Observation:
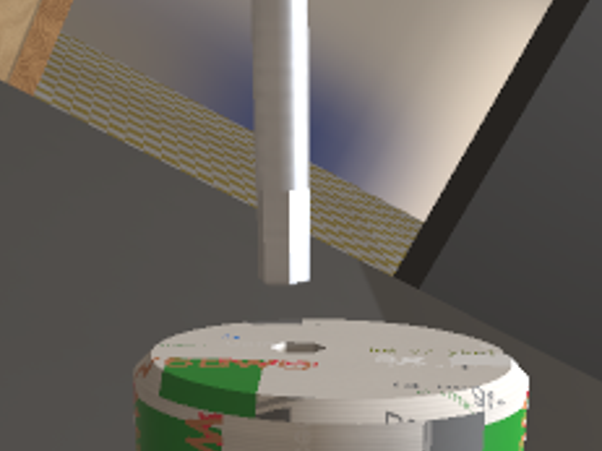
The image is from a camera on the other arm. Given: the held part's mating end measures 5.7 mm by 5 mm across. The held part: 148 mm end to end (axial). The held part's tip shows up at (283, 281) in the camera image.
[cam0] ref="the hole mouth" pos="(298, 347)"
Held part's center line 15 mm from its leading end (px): (281, 138)
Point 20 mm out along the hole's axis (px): (301, 162)
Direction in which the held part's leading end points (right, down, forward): [-0.01, 0.92, 0.38]
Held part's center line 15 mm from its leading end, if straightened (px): (285, 138)
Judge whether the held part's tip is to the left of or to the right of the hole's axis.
Left
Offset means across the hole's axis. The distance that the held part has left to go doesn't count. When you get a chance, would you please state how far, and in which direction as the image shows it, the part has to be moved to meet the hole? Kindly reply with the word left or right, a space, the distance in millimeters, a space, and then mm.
right 2 mm
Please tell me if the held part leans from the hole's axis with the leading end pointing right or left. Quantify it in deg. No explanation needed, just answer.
Right, 1°
